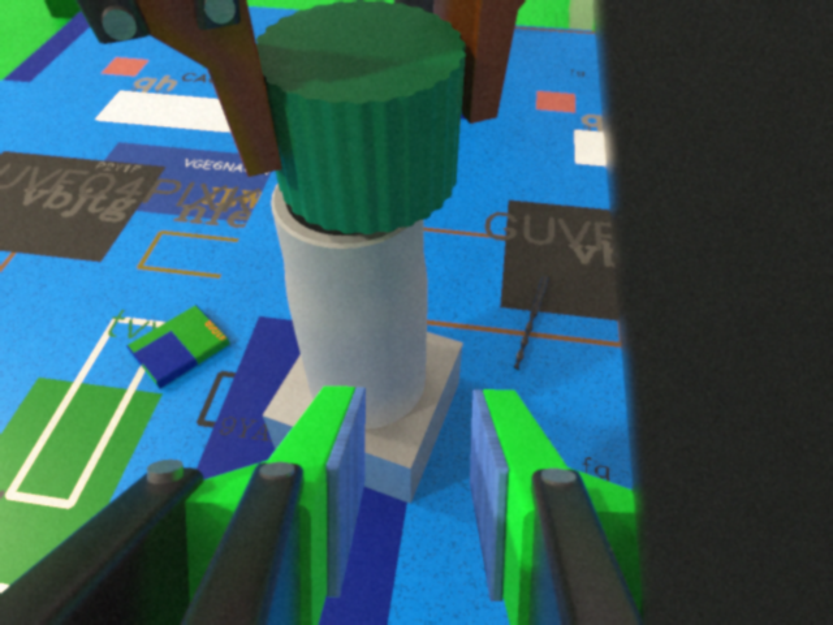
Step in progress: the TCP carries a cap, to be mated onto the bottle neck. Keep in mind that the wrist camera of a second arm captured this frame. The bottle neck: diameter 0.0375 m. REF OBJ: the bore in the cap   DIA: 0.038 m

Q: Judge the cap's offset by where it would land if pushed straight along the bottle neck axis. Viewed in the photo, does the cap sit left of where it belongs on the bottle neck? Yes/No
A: No
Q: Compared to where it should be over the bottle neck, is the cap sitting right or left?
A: right
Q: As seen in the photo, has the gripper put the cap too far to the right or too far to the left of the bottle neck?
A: It has put it too far to the right.
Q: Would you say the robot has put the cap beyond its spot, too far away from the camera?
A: Yes
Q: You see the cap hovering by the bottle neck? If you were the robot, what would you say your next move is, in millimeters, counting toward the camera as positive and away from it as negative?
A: +1 mm
